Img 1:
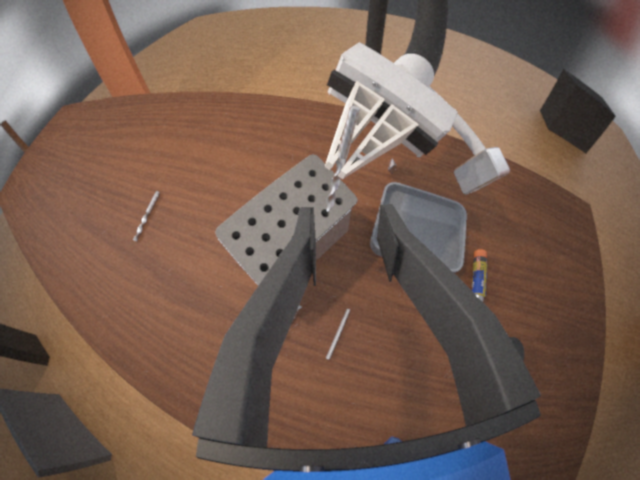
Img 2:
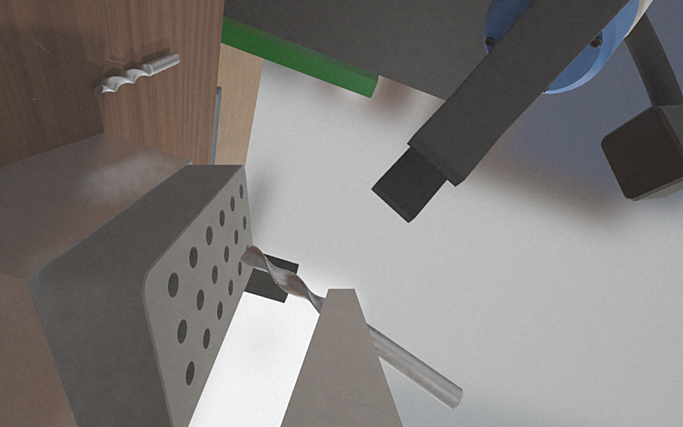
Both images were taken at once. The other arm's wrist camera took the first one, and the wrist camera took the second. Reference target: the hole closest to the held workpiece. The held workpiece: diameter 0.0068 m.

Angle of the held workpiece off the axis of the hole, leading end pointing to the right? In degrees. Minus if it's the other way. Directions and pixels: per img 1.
-1

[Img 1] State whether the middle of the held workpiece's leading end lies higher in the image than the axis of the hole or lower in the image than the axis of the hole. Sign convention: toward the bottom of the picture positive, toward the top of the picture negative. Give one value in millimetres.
2.2

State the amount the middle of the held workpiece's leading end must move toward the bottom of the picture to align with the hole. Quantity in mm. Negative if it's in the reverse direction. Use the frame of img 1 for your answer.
-2.2

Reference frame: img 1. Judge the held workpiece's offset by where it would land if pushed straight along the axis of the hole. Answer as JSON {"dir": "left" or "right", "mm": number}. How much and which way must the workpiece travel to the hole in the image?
{"dir": "right", "mm": 1.6}

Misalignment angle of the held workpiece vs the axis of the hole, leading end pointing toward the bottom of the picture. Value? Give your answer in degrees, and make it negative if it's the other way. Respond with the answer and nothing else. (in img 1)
34

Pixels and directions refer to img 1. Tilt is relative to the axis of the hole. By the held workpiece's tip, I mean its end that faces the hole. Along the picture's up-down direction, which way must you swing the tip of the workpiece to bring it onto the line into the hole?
Upward
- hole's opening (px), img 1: [325, 213]
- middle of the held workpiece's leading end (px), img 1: [328, 209]
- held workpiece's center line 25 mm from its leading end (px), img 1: [335, 182]
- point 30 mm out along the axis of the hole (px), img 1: [334, 201]
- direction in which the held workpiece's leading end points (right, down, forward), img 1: [-0.19, 0.71, 0.67]
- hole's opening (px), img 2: [193, 257]
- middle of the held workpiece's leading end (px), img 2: [247, 252]
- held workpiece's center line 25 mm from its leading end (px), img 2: [304, 292]
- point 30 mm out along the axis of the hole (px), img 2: [281, 257]
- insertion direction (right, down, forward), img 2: [-1.00, 0.00, 0.00]
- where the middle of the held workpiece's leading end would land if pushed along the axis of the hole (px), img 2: [196, 252]
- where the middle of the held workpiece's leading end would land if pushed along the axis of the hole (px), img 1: [323, 215]
